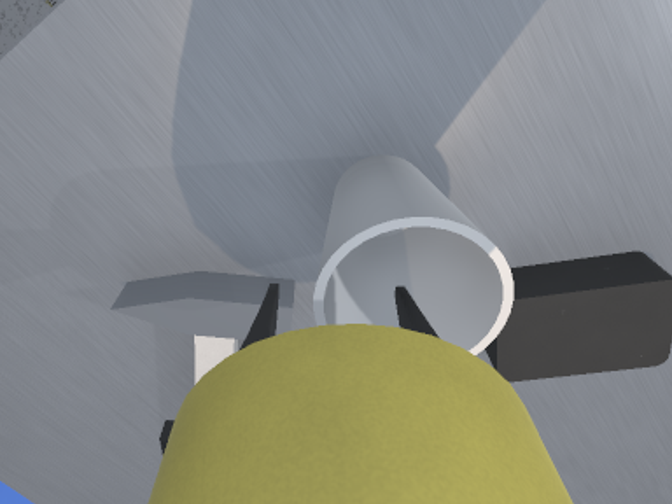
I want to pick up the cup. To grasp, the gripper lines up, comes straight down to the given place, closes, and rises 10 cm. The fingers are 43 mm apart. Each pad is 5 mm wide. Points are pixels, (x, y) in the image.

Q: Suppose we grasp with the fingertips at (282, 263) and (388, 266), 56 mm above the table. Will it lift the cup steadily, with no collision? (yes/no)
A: yes
